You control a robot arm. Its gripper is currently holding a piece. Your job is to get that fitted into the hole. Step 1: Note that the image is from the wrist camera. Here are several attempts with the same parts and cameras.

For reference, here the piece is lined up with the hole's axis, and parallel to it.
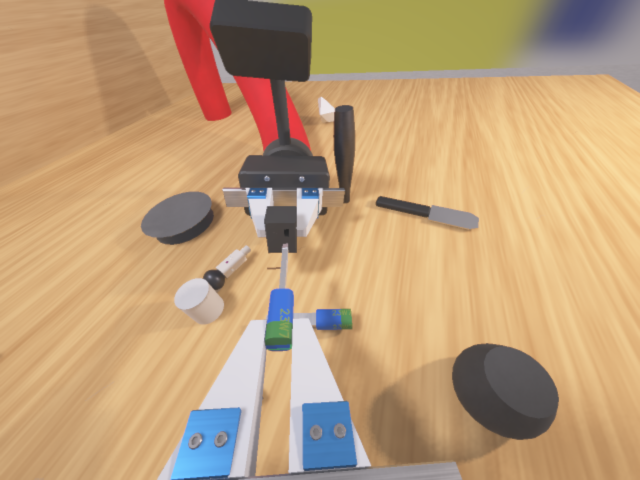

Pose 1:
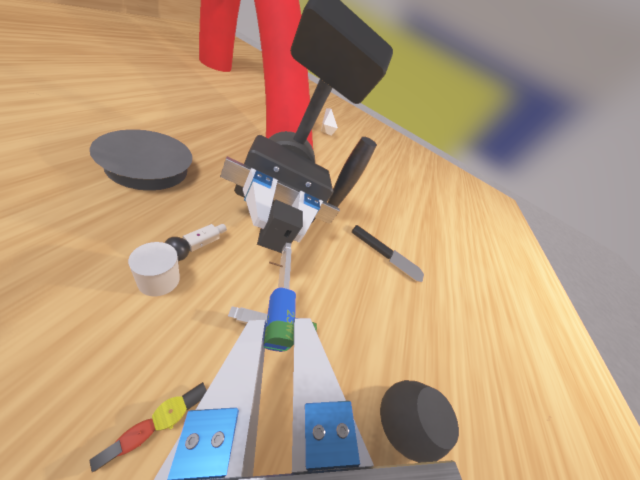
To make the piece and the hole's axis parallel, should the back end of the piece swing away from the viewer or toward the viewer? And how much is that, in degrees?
away, 0.2°
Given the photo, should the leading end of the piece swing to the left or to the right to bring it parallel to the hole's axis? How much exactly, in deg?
left, 0.1°

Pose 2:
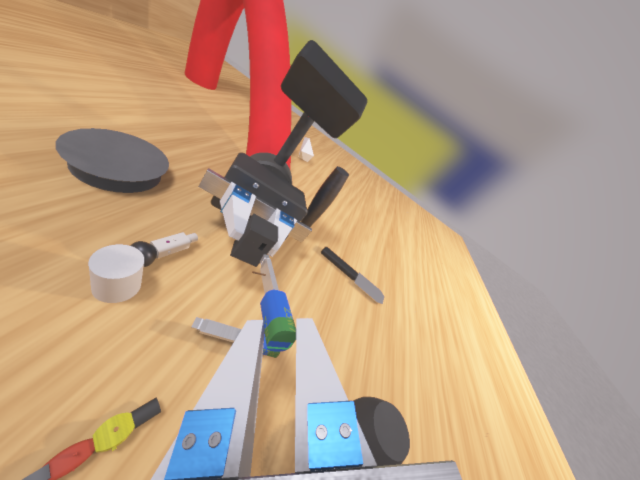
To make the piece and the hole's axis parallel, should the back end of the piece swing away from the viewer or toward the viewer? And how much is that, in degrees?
away, 6.9°
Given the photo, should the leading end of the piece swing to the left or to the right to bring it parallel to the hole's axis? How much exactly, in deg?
right, 10.9°

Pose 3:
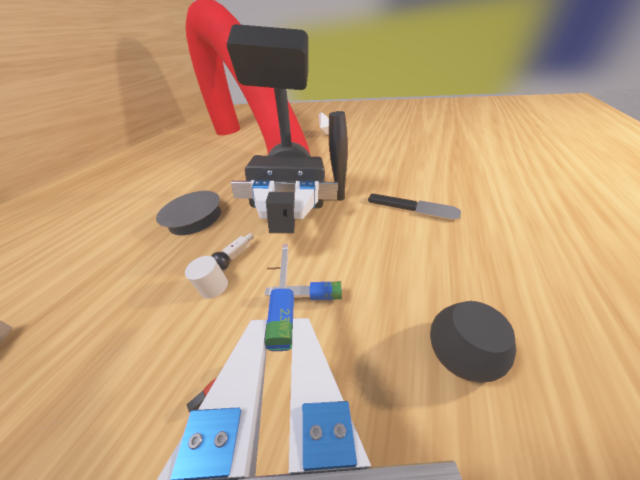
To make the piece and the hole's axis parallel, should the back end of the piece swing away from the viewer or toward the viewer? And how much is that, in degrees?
toward, 4.5°
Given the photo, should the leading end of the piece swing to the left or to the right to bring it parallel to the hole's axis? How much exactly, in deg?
right, 1.9°

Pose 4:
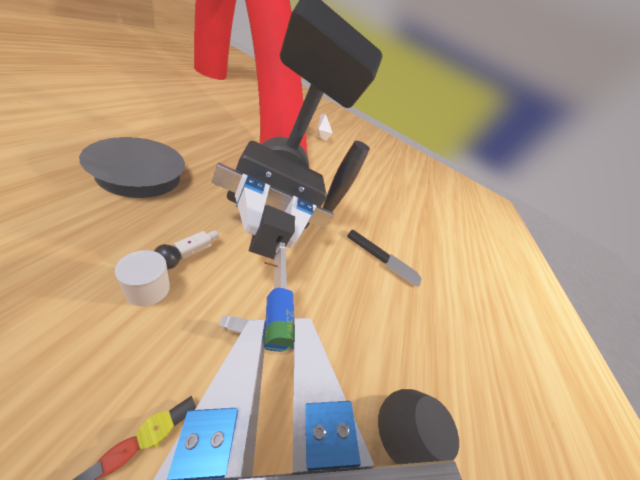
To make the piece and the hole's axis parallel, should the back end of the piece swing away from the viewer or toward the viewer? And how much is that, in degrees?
toward, 1.1°
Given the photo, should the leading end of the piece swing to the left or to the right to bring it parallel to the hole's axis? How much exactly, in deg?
right, 3.7°

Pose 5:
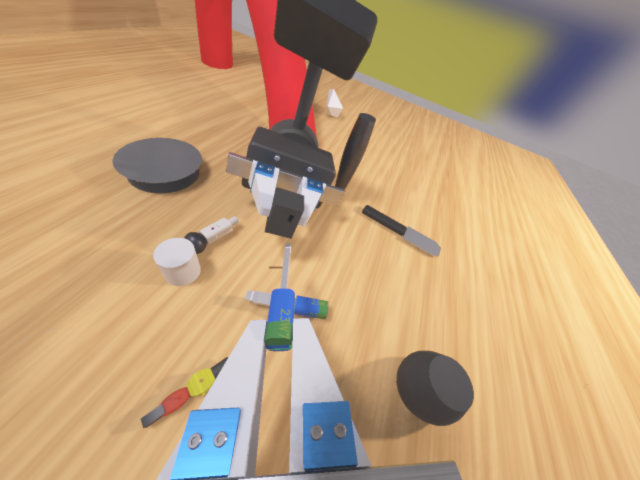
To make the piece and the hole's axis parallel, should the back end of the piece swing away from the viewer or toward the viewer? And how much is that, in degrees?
away, 3.2°
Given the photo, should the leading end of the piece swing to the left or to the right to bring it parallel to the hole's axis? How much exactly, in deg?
left, 0.7°

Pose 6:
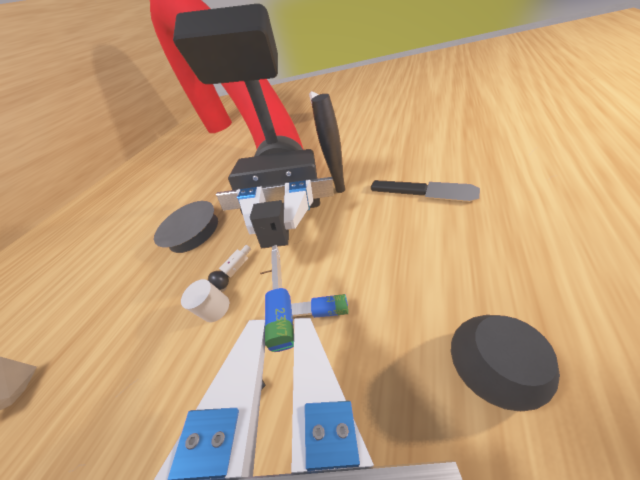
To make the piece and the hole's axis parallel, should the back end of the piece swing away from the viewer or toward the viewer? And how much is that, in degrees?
away, 2.4°
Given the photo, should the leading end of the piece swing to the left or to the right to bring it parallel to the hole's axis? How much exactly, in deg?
right, 6.3°

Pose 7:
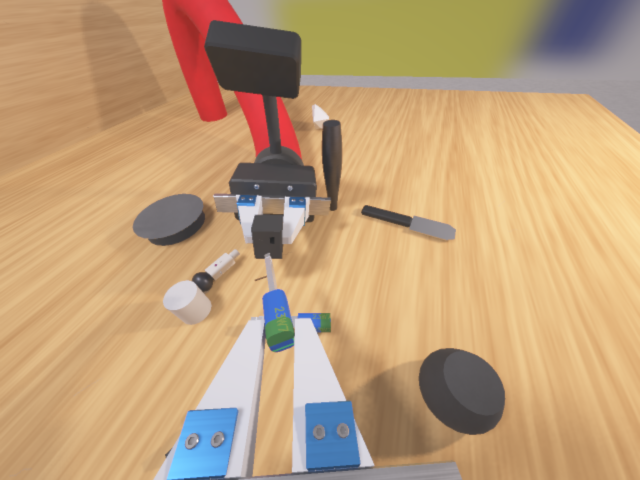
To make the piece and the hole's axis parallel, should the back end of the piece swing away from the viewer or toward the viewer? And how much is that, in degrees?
away, 10.6°
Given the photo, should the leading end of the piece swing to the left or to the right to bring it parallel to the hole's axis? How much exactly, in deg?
right, 10.3°
